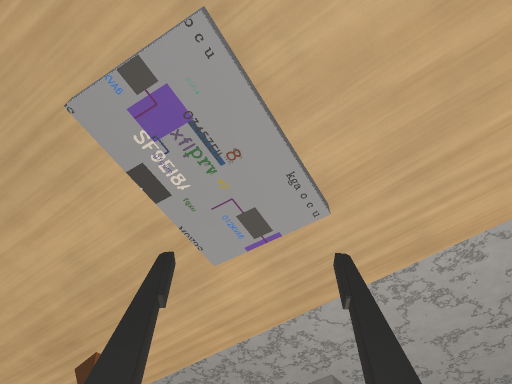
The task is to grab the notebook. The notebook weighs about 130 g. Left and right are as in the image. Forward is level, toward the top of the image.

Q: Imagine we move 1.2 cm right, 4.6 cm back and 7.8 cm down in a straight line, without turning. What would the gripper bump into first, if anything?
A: Nothing
